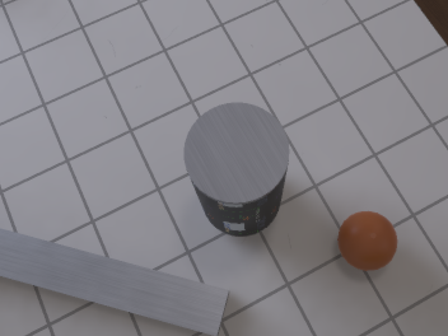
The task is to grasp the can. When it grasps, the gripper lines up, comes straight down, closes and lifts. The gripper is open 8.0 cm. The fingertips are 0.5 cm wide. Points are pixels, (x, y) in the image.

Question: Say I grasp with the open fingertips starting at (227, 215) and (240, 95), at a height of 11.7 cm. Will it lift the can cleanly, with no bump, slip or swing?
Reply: Yes.
